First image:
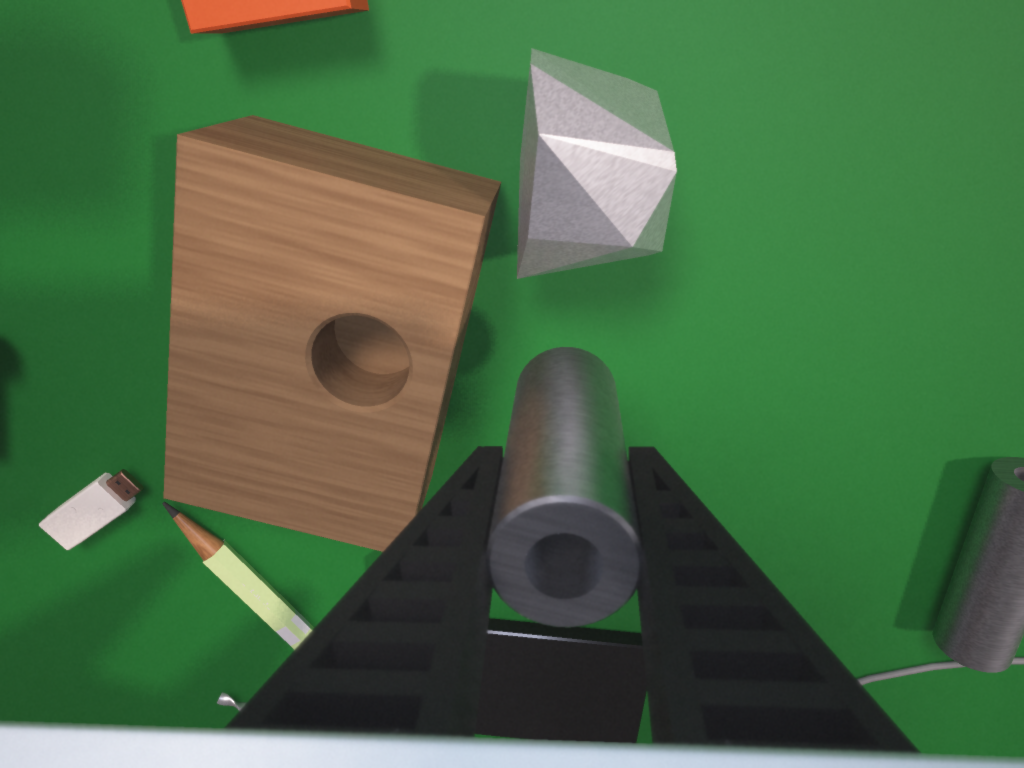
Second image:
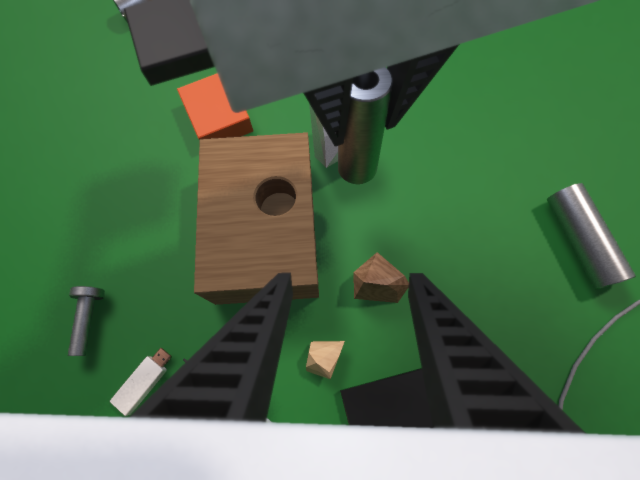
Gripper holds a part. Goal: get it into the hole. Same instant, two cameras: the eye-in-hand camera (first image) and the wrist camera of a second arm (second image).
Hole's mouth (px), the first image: (359, 364)
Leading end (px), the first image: (565, 394)
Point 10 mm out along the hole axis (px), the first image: (345, 384)
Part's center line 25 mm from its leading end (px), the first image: (565, 451)
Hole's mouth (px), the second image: (275, 196)
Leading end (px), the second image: (357, 167)
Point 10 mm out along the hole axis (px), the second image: (272, 187)
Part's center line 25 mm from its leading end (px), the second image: (360, 135)
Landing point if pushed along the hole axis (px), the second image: (356, 174)
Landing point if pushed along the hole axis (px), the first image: (566, 377)

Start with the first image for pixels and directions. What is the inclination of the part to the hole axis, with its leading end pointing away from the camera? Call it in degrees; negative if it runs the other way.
3.8

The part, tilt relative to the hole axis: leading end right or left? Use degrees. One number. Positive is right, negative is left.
1.2

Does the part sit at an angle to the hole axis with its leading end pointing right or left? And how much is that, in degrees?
1.2° right
